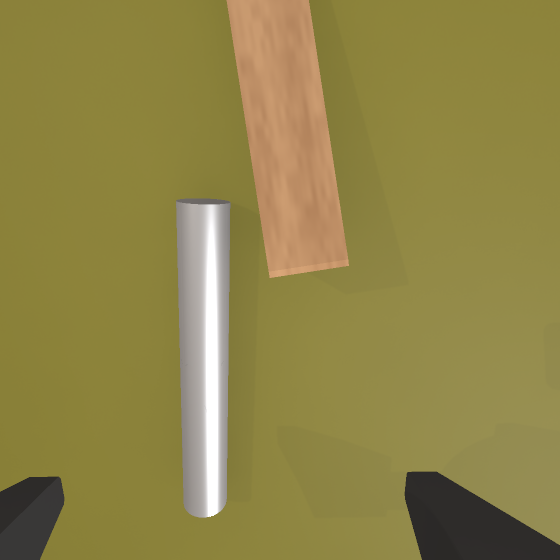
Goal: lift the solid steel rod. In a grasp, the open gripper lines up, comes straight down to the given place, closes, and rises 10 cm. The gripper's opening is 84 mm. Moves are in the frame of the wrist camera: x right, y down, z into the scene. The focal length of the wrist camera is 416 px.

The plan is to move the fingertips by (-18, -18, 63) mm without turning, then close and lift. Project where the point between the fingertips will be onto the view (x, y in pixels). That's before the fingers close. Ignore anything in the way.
(207, 361)

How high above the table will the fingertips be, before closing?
7 mm

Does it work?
Yes.
